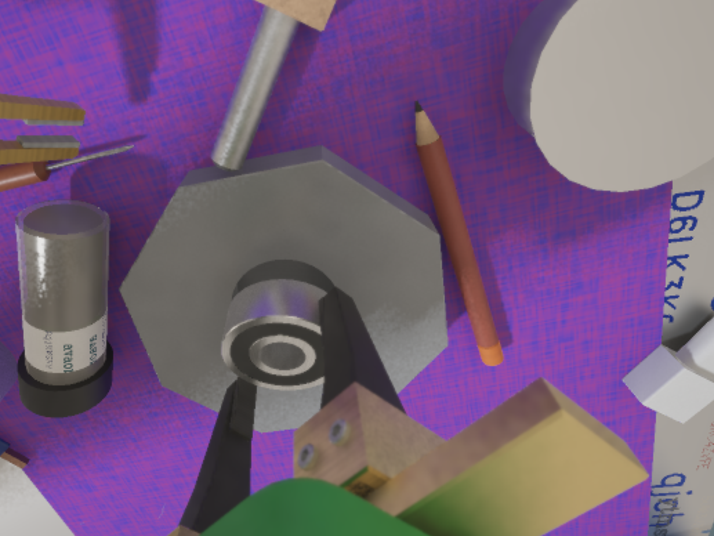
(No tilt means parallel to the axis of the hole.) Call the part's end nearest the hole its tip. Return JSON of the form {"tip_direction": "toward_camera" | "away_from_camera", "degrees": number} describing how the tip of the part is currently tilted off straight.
{"tip_direction": "toward_camera", "degrees": 13}
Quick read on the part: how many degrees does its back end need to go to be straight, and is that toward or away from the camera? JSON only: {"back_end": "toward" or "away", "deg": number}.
{"back_end": "toward", "deg": 13}
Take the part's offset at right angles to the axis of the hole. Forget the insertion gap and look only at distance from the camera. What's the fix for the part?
Move it away from the camera.
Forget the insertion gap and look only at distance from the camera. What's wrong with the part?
Too close to the camera.
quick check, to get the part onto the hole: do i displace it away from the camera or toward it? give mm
away from the camera, 2 mm
